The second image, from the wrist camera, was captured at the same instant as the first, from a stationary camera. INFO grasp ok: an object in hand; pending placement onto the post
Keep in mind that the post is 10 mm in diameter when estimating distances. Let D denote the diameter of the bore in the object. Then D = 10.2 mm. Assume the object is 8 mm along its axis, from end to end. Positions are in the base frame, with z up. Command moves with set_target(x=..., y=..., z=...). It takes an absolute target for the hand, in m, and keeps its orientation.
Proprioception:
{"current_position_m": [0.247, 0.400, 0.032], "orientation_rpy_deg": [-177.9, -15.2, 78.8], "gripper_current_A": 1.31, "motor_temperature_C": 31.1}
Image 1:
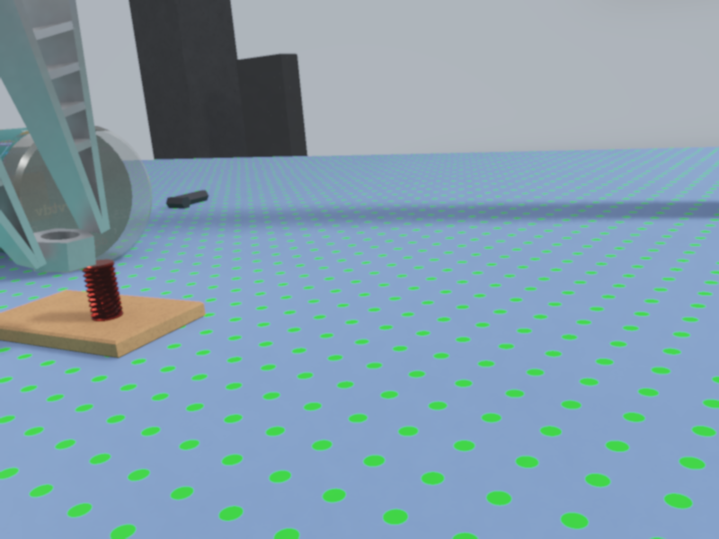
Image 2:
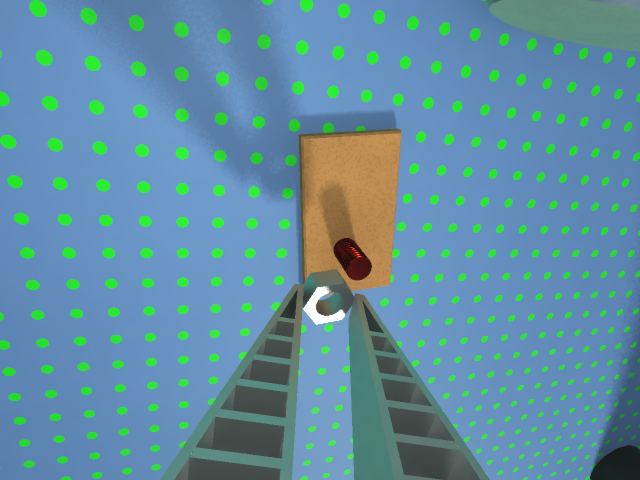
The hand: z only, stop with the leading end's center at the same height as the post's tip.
set_target(x=0.247, y=0.400, z=0.028)
